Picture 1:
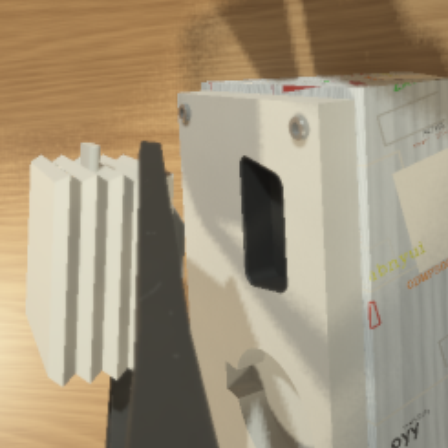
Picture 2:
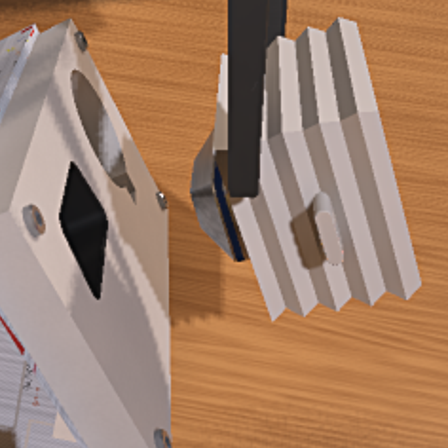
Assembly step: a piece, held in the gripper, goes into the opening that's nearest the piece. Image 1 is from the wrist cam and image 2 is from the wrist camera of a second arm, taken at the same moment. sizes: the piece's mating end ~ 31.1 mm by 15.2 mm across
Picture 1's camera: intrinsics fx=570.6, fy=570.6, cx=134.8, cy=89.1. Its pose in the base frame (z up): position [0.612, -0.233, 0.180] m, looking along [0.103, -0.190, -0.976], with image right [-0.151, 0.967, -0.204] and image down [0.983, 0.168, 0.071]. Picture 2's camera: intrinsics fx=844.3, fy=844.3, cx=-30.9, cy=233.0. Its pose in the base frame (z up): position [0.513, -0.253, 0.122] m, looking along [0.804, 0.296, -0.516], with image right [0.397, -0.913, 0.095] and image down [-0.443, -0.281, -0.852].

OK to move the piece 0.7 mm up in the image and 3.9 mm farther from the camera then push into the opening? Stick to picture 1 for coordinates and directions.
No. That move goes the wrong way. Tilt the piece's back end 8° down in the image and 3° closer to the camera, pivoting on its leading end. Move the piece 0.7 mm up in the image and 3.9 mm closer to the camera. Then slide it straight in.
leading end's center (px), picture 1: x=177, y=247
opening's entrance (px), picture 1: x=262, y=226
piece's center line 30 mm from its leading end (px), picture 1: x=50, y=255
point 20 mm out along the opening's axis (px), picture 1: x=190, y=242
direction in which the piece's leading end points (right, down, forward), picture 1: [0.95, 0.03, 0.31]
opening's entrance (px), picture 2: x=85, y=223
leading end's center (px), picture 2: x=198, y=192
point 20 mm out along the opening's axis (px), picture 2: x=182, y=185
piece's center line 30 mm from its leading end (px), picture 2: x=370, y=150
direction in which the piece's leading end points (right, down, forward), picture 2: [-0.87, 0.22, 0.45]
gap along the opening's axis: 21.6 mm
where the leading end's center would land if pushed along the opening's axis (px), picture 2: x=93, y=232
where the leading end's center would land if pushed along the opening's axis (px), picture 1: x=254, y=231
